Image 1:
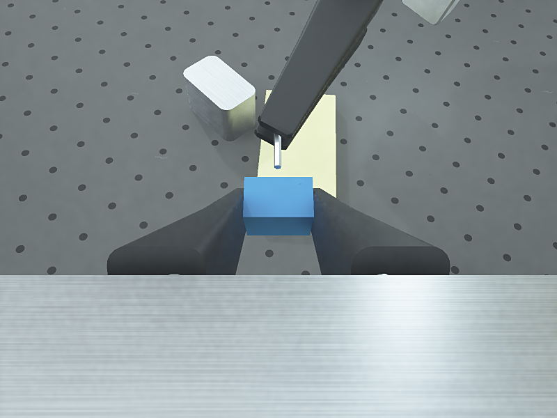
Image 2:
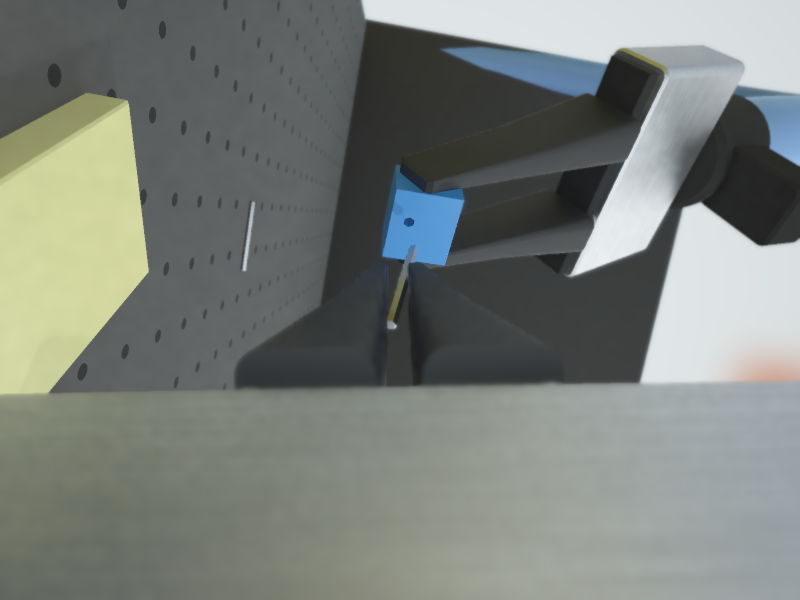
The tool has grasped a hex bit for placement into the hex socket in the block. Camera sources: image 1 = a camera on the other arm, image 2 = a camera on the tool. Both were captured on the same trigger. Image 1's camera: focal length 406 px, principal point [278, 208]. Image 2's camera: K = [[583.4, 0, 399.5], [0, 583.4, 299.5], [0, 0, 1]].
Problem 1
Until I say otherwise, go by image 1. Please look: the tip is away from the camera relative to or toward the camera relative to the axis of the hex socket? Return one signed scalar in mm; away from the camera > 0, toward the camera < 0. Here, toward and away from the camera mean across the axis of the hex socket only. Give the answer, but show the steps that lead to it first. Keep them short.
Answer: Image 1: tip at [277, 167], hex socket at [283, 193]
Image 2: tip at [413, 248], hex socket at [409, 222]
Let g be the gap along the axis, d the offset away from image 1's camera, and s the offset to the right in image 1
s ≈ -2.2 mm
In image 1 it looks 10.7 mm out along the axis: 0.91 g - 0.41 d = 10.7
In image 2 it looks 1.0 mm across the axis (right is positive): -0.97 d + 0.25 s = 1.0
Solving: g = 11.0 mm, d = -1.6 mm
=> -1.6

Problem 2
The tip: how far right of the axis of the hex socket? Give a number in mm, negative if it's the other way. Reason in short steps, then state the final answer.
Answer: Tip at [277, 167], hex socket at [283, 193]
Gap along the axis ≈ 10.9 mm
Pushed straight in, it lands at [277, 191]
Its miss has a component of 5.5 px left
Scale that way ≈ 2.47 px/mm
Offset = 5.5 / 2.47 = 2.2 mm
=> -2.2

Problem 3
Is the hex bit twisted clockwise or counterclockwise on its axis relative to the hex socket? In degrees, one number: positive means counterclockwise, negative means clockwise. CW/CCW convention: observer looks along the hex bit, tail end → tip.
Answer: -12

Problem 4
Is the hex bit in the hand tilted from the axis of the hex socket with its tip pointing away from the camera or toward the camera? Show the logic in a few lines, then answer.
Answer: Tip at [277, 167]
10 mm back along its center line: [277, 149]
If it were straight, that would be at [277, 146]
The difference has a component of 2.4 px away from the camera
At about 1.21 px/mm, that's 2.4 / 1.21 = 2.0 mm
Its tail end leans asin(2.0 / 10) = 12° that way, so its tip points toward the camera
=> toward
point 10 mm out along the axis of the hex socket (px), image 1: [283, 171]
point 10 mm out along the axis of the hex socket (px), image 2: [409, 240]
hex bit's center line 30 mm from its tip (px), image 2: [395, 309]
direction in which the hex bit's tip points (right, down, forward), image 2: [0.18, -0.60, 0.78]
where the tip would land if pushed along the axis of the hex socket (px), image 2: [412, 229]

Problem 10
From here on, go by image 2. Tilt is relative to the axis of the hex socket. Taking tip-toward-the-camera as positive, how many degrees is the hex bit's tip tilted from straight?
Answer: -3 degrees

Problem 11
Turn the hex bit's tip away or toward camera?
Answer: toward

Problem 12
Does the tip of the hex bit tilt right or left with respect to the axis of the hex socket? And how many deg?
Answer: right, 11 deg

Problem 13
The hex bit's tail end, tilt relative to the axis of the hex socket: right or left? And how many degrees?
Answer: left, 11 deg

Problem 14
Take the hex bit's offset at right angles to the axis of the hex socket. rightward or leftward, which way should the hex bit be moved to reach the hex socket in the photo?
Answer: leftward

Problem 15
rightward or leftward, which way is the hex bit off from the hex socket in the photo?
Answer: rightward
